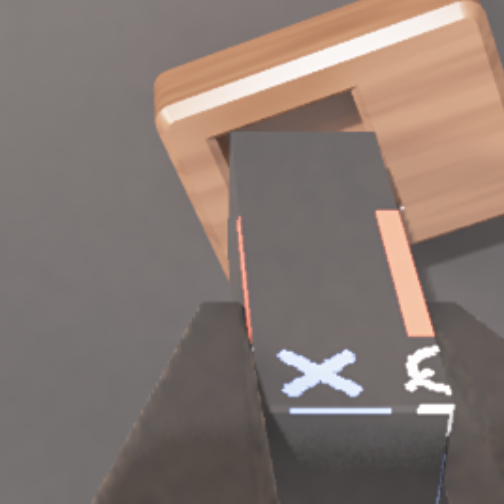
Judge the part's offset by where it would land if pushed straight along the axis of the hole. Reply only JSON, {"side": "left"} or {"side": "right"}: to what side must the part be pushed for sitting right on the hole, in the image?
{"side": "right"}
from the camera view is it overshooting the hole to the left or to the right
to the left
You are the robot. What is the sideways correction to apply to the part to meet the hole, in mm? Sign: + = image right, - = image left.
+2 mm
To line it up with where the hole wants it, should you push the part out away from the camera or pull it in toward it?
Push out
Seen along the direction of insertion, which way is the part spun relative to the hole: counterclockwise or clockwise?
It's spun clockwise.
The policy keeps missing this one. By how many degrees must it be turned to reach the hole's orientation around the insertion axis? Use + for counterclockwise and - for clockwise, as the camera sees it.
22°
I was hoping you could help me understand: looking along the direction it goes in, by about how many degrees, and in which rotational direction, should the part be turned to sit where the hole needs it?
22° counterclockwise
